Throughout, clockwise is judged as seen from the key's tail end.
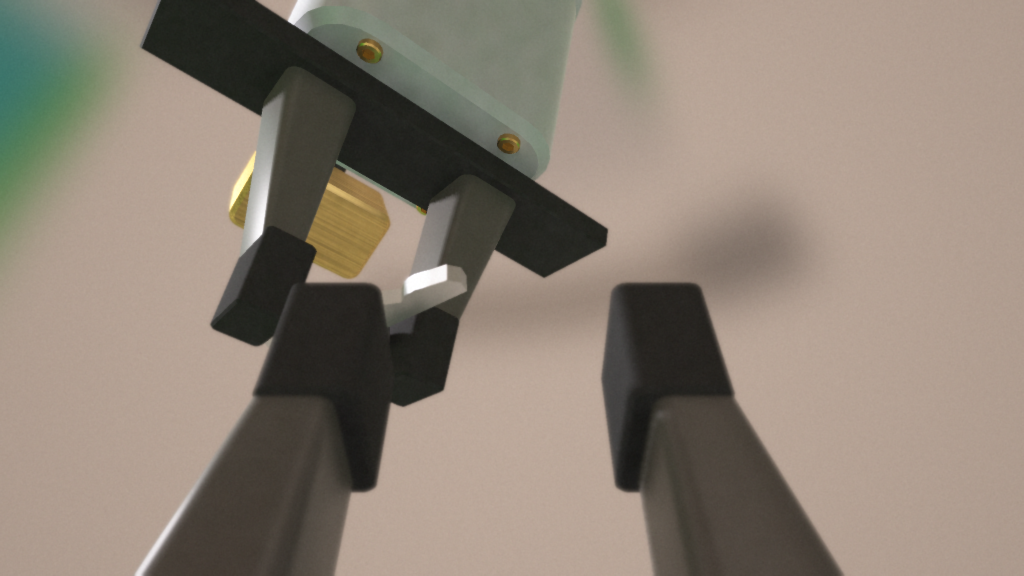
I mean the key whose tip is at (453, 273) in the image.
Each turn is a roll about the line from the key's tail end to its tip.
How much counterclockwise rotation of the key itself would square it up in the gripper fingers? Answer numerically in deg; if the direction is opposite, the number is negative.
16.8
